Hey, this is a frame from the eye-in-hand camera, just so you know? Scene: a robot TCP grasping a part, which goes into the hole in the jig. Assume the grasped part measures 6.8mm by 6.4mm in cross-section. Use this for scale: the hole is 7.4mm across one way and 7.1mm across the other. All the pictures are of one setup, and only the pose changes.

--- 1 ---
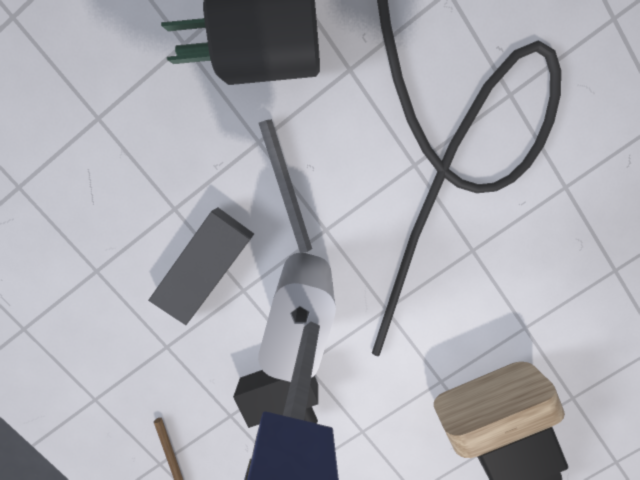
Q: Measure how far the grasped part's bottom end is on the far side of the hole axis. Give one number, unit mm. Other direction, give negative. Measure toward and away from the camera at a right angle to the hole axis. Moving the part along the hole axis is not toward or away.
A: +4.6
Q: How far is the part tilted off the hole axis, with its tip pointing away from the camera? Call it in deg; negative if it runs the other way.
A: -11.0
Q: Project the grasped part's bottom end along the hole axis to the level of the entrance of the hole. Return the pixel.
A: (312, 327)

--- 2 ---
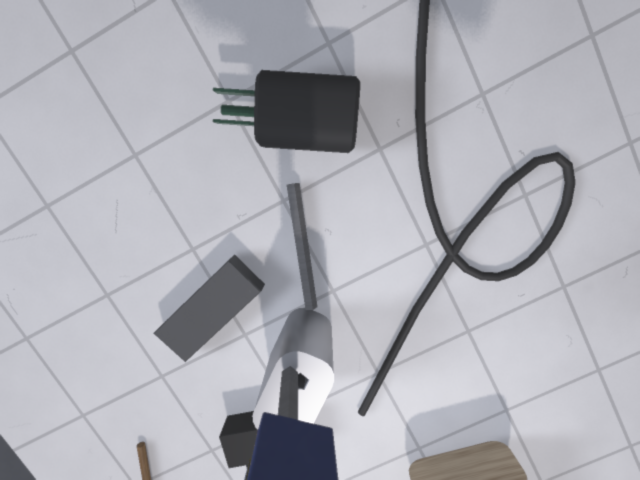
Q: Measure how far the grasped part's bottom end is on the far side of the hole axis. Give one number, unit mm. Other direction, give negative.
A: -4.1
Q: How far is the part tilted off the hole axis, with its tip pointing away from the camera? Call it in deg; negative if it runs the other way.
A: +9.0
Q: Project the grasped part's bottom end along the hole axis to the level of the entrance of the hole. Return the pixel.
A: (290, 371)

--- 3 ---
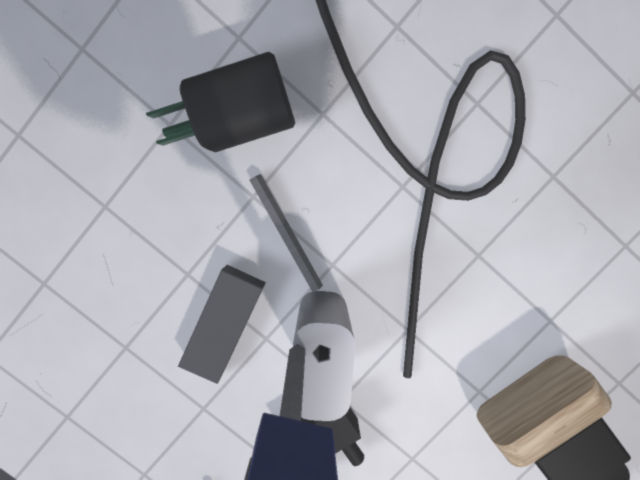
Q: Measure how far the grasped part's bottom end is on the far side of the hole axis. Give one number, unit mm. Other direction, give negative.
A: -0.5
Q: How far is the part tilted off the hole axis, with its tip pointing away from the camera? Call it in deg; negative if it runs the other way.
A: -4.8
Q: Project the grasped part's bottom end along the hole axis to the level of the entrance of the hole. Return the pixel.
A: (297, 351)

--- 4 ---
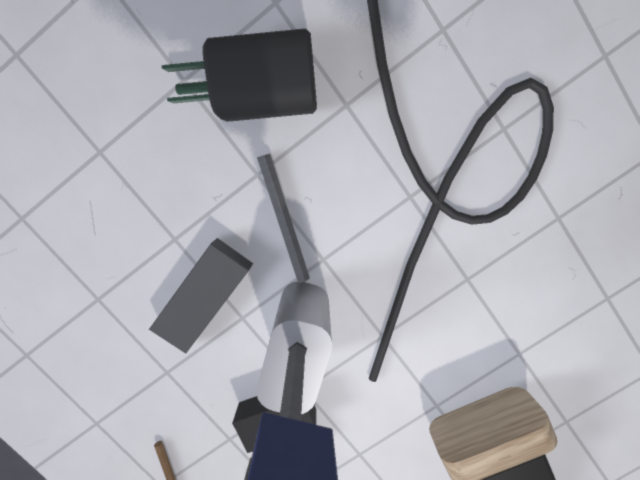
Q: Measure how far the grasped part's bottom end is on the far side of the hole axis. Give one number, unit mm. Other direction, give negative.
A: 0.0
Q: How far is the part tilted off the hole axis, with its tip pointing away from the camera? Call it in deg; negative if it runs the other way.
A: 0.0
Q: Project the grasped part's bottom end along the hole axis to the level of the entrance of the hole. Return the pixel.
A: (297, 351)

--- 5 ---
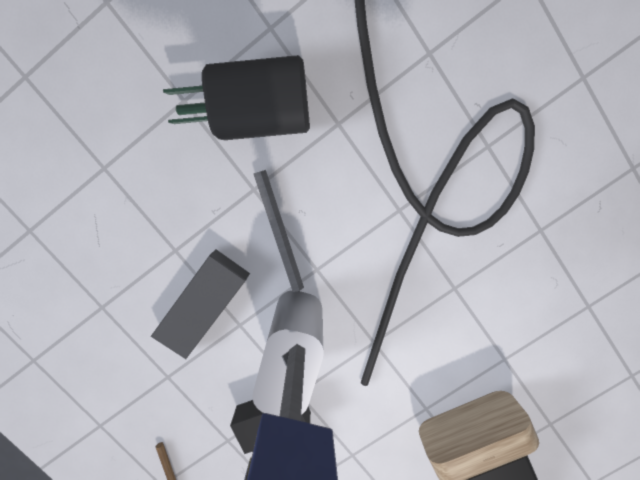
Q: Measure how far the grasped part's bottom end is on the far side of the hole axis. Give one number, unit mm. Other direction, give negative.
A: -8.3
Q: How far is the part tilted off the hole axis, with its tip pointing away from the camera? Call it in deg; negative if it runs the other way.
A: 0.0
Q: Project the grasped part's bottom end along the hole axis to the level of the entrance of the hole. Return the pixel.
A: (298, 341)

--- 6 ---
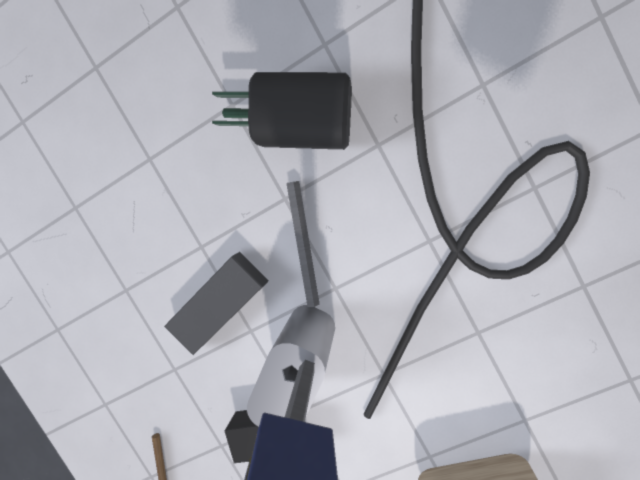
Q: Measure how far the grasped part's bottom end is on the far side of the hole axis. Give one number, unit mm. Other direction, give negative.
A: -7.0
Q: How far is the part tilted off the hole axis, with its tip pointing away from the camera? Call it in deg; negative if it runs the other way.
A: +4.5
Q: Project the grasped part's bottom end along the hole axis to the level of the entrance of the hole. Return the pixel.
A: (308, 364)

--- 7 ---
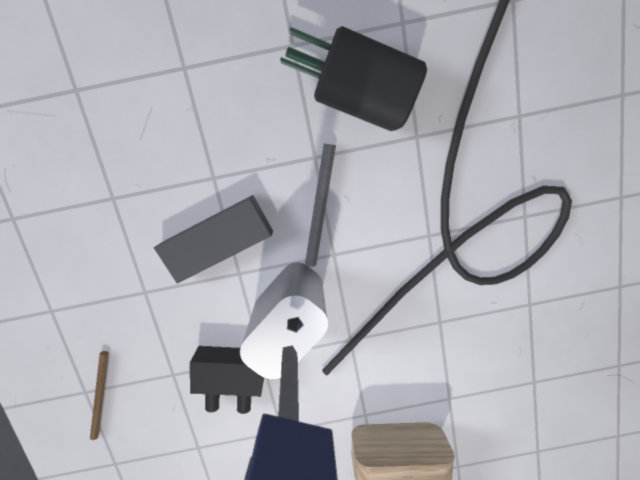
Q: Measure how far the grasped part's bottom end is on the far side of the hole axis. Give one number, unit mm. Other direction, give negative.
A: +4.4
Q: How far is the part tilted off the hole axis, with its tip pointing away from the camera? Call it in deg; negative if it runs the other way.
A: +2.0
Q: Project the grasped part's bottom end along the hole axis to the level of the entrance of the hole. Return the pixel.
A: (290, 333)

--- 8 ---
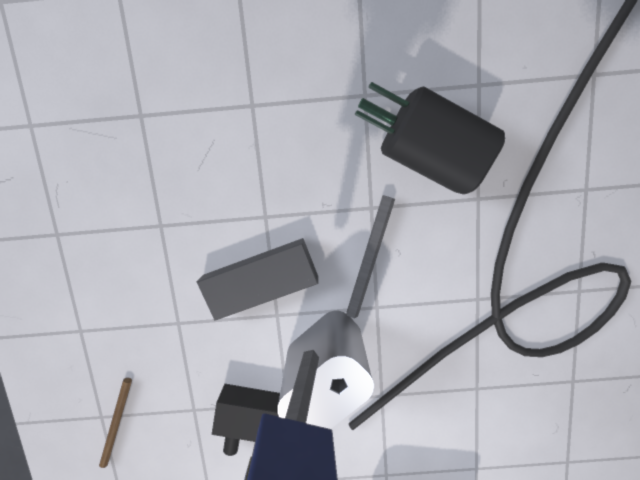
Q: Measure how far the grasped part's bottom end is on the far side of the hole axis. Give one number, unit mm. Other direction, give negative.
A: -15.6
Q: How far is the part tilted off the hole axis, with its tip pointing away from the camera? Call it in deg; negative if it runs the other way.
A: +2.1
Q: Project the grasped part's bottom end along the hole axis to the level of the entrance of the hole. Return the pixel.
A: (310, 353)
